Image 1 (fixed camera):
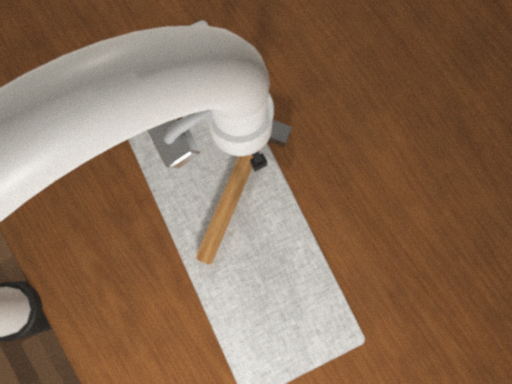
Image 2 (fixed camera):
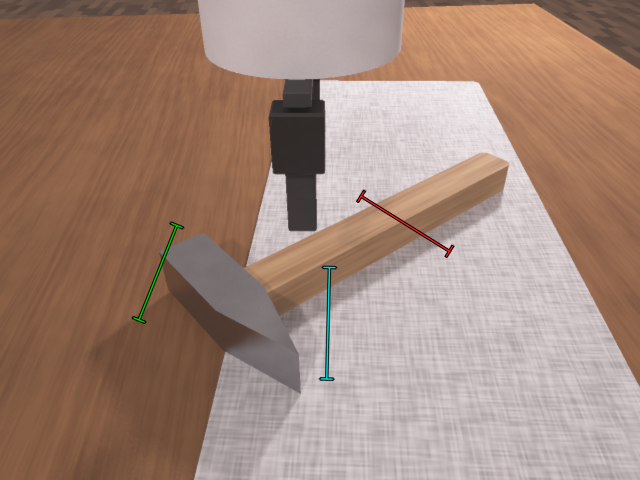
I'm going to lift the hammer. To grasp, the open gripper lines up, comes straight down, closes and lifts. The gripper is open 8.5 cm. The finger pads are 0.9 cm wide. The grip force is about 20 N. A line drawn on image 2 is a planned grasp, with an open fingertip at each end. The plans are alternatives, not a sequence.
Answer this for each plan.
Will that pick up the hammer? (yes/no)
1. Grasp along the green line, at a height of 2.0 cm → no
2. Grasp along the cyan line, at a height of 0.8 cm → no
